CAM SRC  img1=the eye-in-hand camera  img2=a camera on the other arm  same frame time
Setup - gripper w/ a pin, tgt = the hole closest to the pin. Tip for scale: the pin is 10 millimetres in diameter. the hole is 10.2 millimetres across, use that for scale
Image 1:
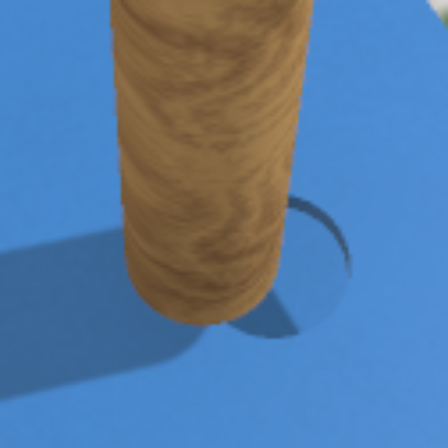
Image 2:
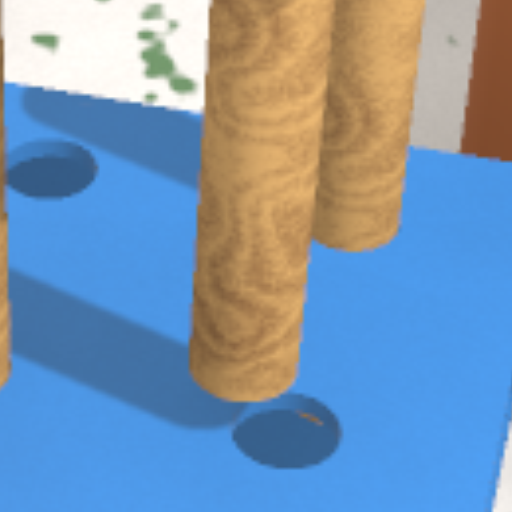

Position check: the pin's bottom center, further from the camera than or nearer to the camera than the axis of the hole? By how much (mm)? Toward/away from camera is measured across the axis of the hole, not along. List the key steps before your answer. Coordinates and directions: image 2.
Image 2: bottom at [242, 364], hole at [285, 430]
Image 1: bottom at [202, 252], hole at [273, 265]
Let g be the gap along the axis, d the offset away from image 2's camera, and s the offset to the right in image 2
s ≈ -4.4 mm
In image 2 it looks 5.6 mm out along the axis: 0.72 g + 0.7 d + 0.01 s = 5.6
In image 1 it looks -4.6 mm across the axis (right is positive): -0.72 d + 0.7 s = -4.6
Solving: g = 5.8 mm, d = 2.1 mm
=> 2.1 mm further
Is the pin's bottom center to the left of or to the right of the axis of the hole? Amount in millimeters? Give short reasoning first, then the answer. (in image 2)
Bottom at [242, 364], hole at [285, 430]
Gap along the axis ≈ 5.7 mm
Pushed straight in, it lands at [240, 409]
Its miss has a component of 47.3 px to the left
Scale that way ≈ 10.86 px/mm
Offset = 47.3 / 10.86 = 4.4 mm
=> 4.4 mm left
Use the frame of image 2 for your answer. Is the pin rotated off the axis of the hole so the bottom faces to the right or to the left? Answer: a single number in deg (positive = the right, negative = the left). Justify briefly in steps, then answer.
Bottom at [242, 364]
30 mm back along its center line: [264, 102]
If it were straight, that would be at [260, 102]
The difference has a component of 3.9 px to the right
At about 12.07 px/mm, that's 3.9 / 12.07 = 0.3 mm
Its rear end leans asin(0.3 / 30) = 1° that way, so its bottom points to the left
=> -1
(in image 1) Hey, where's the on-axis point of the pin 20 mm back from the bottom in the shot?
[206, 131]
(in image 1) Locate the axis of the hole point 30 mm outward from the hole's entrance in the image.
[292, 85]
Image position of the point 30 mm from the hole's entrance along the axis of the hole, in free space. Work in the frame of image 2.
[307, 175]
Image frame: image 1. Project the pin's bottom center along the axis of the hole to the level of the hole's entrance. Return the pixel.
[201, 281]
